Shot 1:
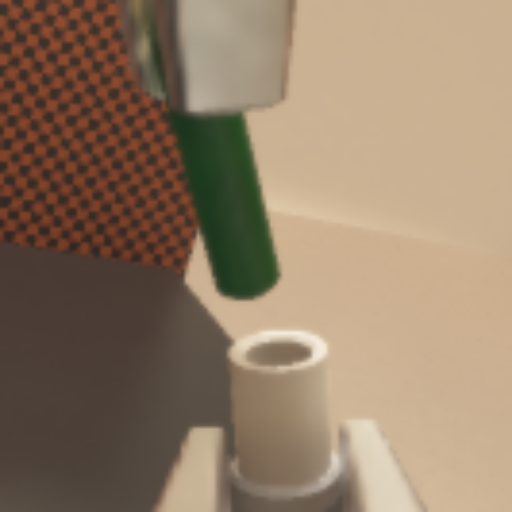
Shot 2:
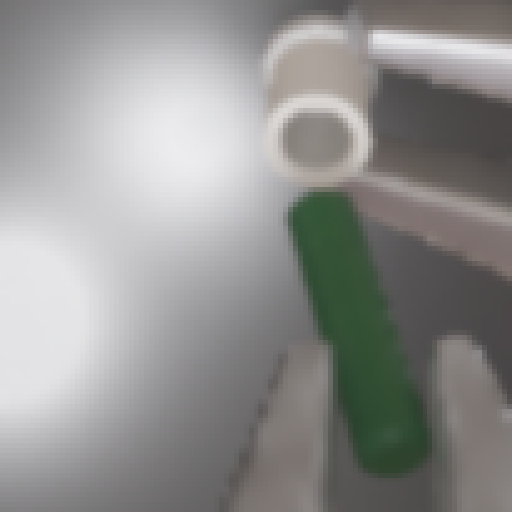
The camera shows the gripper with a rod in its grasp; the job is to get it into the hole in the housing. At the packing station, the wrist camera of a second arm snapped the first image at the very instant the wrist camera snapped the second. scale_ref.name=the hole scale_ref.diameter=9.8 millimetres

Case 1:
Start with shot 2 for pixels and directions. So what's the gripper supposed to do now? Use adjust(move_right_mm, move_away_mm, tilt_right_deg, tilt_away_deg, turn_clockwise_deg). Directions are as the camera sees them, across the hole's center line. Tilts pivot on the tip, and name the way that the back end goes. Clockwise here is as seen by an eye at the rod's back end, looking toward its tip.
adjust(-0.6, -3.8, -13, -13, 0)
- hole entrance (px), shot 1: x=278, y=350
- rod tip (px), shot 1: x=249, y=285
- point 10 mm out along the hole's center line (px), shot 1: x=274, y=284
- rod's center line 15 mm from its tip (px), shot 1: x=226, y=194
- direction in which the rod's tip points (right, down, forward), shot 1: [0.19, 0.77, 0.62]
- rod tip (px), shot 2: x=318, y=208
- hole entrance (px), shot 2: x=316, y=142
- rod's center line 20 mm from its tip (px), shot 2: x=355, y=322
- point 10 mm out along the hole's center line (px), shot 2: x=315, y=179
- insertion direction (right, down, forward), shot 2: [-0.01, -0.53, 0.85]
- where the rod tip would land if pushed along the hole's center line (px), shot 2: x=320, y=166
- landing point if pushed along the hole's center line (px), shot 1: x=253, y=356

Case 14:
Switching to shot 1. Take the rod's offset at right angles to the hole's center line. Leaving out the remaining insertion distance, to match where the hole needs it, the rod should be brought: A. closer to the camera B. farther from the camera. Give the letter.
B
